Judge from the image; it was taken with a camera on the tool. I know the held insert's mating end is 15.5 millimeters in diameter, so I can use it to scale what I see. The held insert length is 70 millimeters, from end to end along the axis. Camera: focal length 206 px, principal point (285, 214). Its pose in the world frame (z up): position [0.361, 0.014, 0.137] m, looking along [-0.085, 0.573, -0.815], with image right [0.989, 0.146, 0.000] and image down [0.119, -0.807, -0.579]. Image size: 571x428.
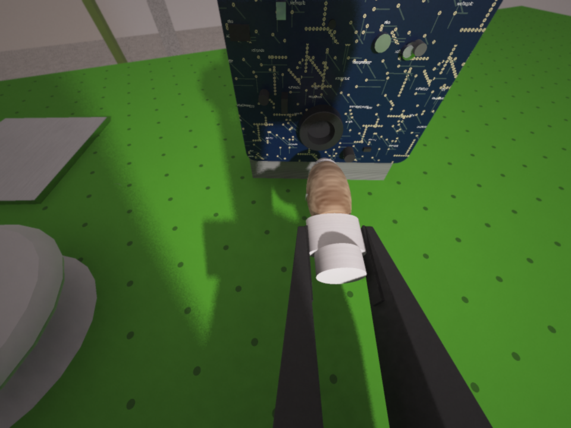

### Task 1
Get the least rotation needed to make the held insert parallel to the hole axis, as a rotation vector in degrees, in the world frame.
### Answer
[0, 0, -1]
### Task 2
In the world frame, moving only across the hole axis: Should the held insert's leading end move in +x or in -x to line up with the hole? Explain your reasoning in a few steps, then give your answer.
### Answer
Move right ≈ 1.0 mm, along [0.96, 0.12, 0.24]
Move away from the camera ≈ -12.8 mm, along [0.24, 0.03, -0.97]
x: 1.0 × 0.96 + -12.8 × 0.24 = -2.1 mm
So: -x
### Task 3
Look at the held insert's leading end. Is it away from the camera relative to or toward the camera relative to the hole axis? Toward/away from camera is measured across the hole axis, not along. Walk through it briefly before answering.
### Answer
Tip at (323, 164), hole at (321, 133)
Gap along the axis ≈ 13.2 mm
Pushed straight in, it lands at (321, 150)
Its miss has a component of 17.3 px away from the camera
Scale that way ≈ 1.35 px/mm
Offset = 17.3 / 1.35 = 12.8 mm
So: away
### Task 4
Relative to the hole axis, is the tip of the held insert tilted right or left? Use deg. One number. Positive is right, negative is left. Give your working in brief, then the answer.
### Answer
Tip at (323, 164)
50 mm back along its center line: (334, 235)
If it were straight, that would be at (331, 235)
The difference has a component of 2.6 px right
At about 2.16 px/mm, that's 2.6 / 2.16 = 1.2 mm
Its back end leans asin(1.2 / 50) = 1° that way, so its tip points left
So: -1
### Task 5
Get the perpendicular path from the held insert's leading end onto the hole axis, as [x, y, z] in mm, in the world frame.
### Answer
[-2.1, -0.3, 12.7]
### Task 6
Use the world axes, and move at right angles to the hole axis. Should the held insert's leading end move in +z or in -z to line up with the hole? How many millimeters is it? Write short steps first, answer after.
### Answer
Move right ≈ 1.0 mm, along [0.96, 0.12, 0.24]
Move away from the camera ≈ -12.8 mm, along [0.24, 0.03, -0.97]
z: 1.0 × 0.24 + -12.8 × -0.97 = 12.7 mm
So: +z, 12.7 mm
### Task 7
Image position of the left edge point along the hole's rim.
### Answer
(307, 135)
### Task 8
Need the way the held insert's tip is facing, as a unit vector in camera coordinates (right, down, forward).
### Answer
[0.00, -0.82, 0.58]
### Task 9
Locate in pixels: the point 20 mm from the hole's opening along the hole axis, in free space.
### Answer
(323, 154)
